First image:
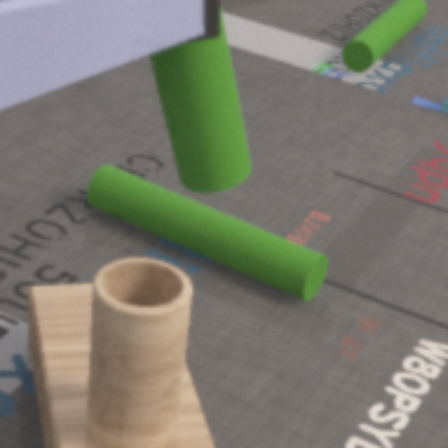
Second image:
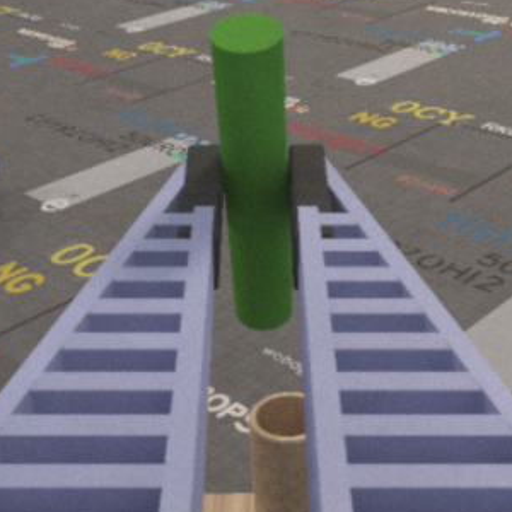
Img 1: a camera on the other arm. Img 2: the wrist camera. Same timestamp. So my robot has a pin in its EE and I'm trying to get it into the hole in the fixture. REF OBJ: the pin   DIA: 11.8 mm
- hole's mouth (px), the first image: (143, 283)
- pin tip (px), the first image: (215, 172)
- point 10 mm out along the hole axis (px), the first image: (147, 231)
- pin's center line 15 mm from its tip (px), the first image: (197, 90)
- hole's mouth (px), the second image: (288, 415)
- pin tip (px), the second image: (263, 308)
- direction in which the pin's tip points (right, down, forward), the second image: [0.05, 0.75, 0.65]
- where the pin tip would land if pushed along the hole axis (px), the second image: (268, 382)
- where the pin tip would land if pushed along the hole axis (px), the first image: (204, 265)

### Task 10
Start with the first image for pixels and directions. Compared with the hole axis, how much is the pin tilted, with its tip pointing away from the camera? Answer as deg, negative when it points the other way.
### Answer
5.5

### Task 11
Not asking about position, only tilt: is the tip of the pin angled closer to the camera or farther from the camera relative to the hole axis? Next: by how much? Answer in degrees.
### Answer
5.5° farther

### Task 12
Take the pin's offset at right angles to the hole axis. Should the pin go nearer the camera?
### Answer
Yes
